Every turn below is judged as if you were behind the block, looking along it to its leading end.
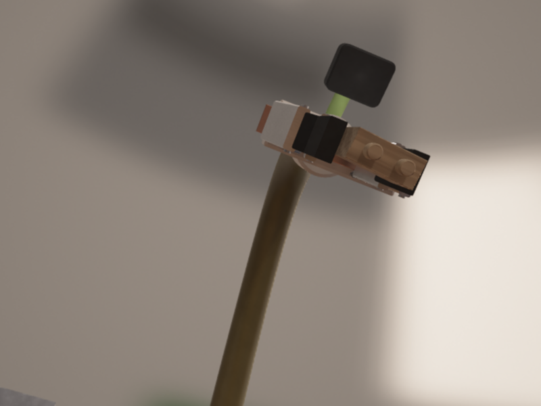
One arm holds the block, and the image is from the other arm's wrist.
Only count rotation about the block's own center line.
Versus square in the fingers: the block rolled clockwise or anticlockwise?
anticlockwise
